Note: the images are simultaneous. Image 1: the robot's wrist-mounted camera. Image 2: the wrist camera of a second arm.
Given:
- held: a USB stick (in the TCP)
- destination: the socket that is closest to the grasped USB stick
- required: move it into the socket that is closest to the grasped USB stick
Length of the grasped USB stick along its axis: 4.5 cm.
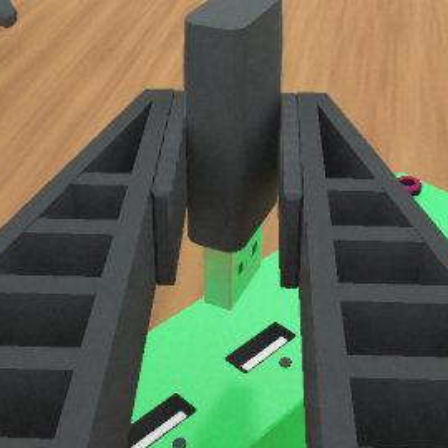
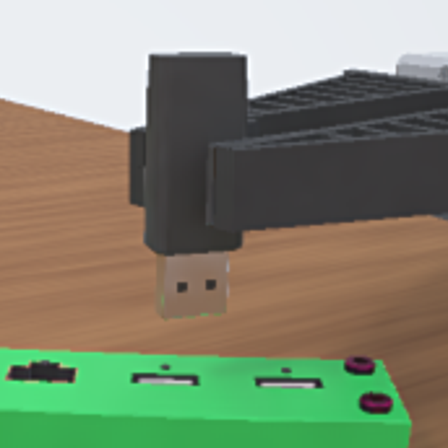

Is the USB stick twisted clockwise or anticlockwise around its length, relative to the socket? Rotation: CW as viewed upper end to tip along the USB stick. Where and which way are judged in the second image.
Anticlockwise
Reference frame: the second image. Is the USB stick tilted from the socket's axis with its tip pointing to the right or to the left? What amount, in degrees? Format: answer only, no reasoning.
0 deg
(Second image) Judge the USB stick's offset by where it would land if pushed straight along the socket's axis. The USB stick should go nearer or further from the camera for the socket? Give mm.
Further, 2.4 mm.
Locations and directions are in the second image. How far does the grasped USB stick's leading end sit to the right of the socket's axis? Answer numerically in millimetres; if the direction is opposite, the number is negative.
4.0
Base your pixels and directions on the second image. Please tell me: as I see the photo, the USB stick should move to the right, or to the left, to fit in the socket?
To the left
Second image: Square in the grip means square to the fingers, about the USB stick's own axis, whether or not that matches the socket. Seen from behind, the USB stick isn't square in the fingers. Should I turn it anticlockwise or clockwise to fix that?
anticlockwise
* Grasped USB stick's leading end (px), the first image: (233, 284)
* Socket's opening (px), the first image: (261, 346)
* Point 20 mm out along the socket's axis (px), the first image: (263, 247)
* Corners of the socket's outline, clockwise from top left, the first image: (223, 358), (275, 321), (297, 335), (245, 374)
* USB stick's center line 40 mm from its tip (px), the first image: (234, 44)
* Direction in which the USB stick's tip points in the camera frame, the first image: [-0.01, 0.88, 0.48]
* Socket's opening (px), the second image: (165, 379)
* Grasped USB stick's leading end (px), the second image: (190, 312)
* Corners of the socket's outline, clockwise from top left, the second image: (131, 372), (199, 374), (200, 385), (130, 383)
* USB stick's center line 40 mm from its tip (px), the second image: (197, 85)
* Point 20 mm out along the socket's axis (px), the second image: (169, 274)
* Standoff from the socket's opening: 13.8 mm
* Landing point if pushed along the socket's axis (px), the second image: (187, 385)
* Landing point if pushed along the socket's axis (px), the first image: (233, 351)
